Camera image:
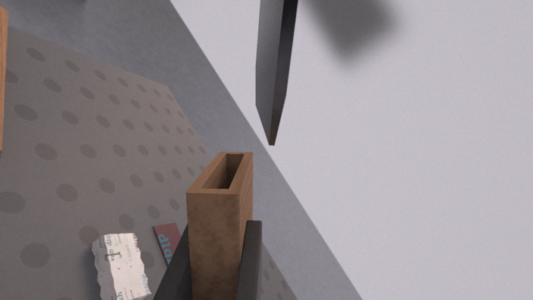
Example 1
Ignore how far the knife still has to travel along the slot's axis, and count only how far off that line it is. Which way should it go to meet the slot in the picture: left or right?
Left

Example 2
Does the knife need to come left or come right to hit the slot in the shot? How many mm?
Left, 7.5 mm

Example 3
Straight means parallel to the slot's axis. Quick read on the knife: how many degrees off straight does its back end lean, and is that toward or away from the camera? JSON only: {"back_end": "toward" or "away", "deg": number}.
{"back_end": "toward", "deg": 13}

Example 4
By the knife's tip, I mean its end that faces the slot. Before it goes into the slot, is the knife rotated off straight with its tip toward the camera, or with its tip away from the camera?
It's rotated with its tip away from the camera.

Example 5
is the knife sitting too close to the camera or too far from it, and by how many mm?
too close to the camera, 15.4 mm

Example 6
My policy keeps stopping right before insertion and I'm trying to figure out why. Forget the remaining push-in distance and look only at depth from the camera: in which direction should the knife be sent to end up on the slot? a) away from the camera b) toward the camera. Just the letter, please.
a

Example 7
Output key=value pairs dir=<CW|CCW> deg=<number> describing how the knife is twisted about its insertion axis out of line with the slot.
dir=CCW deg=10

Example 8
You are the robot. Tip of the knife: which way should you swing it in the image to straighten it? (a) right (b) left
a

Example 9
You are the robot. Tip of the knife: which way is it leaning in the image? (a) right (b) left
b

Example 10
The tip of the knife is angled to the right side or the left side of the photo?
It is angled to the left side.
